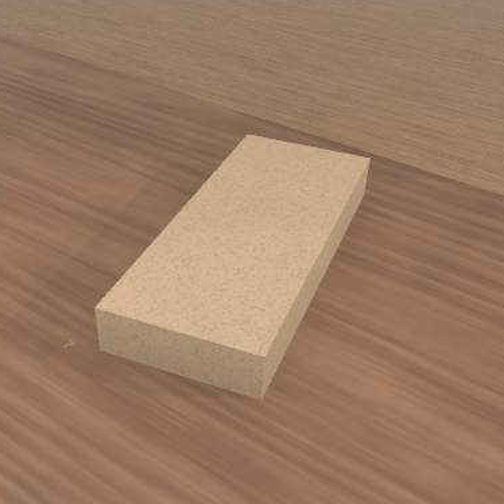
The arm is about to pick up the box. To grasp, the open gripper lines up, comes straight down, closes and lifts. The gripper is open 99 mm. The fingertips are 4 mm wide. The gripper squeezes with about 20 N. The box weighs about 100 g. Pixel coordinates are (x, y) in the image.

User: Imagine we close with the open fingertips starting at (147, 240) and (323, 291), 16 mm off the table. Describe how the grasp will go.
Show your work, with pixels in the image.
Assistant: Way in: clear.
The fingers overlap it by 10 mm from their tips.
Width at the pads: 80 mm
Once gripped, the pads press on it head-on.
Weight: about 100 g
Center of mass: (253, 241), 30 mm horizontally from the middle of where it's gripped
The pads can hold that.
Answer: It's held firmly, and lifts cleanly.
